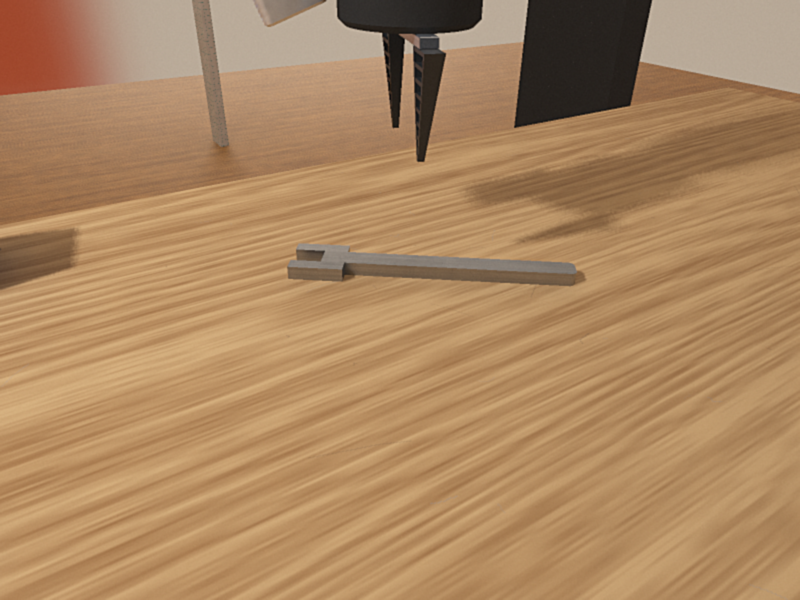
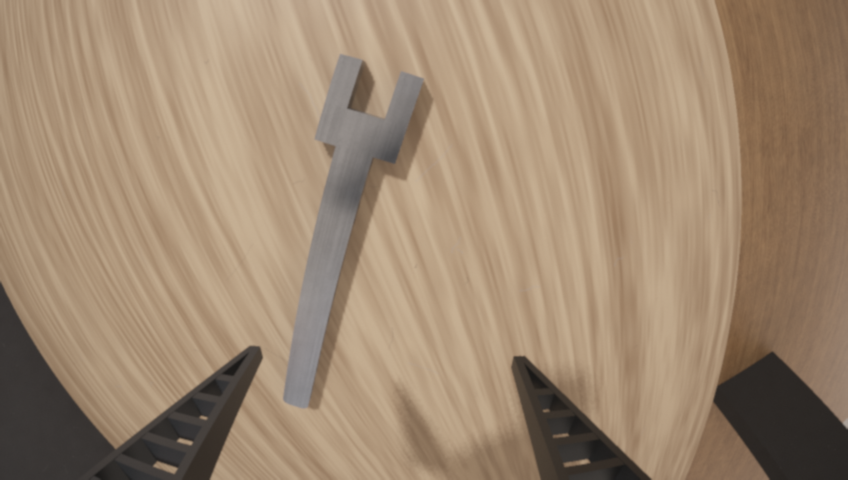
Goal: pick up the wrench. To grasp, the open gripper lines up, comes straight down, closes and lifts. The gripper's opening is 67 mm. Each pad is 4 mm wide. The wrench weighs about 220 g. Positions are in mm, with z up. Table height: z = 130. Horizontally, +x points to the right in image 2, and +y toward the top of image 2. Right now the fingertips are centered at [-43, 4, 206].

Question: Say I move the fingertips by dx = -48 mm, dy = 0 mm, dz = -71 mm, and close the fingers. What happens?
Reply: It's held firmly, and lifts cleanly.

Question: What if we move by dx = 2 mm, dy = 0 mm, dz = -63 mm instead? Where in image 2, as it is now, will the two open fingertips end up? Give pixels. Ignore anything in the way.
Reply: [320, 257] and [482, 262]

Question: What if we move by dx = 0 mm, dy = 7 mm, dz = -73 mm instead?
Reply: [320, 233] and [475, 237]

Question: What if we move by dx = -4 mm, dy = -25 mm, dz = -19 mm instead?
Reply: [287, 373] and [480, 381]

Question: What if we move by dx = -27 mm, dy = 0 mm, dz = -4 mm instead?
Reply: [190, 335] and [409, 354]
